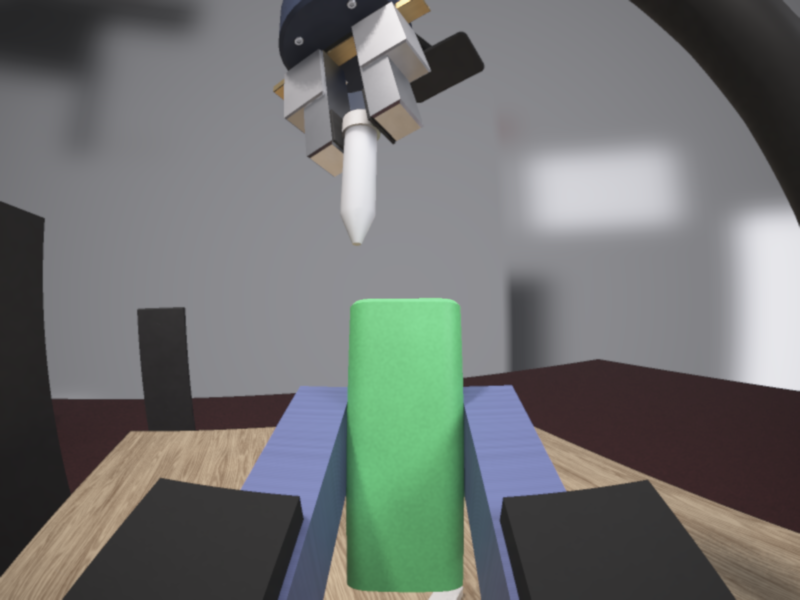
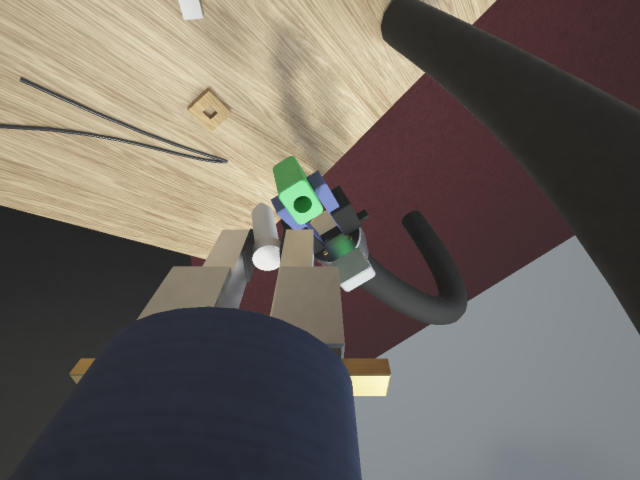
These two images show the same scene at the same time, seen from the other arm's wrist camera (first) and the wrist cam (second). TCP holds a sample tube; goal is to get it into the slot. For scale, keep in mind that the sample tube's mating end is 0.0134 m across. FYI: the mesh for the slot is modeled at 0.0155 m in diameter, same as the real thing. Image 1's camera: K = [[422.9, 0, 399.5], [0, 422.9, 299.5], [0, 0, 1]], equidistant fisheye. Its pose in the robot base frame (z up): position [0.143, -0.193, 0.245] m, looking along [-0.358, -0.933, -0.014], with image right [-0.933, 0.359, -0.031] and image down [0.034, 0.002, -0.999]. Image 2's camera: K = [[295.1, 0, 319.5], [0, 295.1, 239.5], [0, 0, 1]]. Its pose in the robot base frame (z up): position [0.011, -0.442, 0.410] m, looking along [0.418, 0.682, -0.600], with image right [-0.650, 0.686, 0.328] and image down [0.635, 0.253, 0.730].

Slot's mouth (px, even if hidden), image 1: (406, 317)
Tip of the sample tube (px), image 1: (356, 244)
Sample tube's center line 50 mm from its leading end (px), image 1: (361, 134)
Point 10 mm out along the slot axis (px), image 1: (406, 281)
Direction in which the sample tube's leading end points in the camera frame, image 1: [0.01, 0.97, -0.26]
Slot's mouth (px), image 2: (302, 204)
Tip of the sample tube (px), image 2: (261, 204)
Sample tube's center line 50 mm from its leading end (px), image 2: (267, 249)
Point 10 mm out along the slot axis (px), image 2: (304, 210)
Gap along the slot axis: 37.4 mm
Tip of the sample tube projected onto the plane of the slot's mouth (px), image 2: (259, 183)
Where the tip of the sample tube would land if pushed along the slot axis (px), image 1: (353, 344)
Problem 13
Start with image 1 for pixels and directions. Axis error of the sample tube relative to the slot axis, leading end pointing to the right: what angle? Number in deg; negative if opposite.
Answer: 1
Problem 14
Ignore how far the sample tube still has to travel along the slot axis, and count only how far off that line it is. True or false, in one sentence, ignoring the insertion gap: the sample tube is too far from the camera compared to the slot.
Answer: True, it is too far from the camera.
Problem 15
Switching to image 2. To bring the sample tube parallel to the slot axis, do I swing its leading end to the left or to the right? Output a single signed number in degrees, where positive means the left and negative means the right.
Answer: -1
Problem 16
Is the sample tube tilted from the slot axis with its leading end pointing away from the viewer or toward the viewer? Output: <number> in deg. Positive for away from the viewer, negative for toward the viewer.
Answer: -3
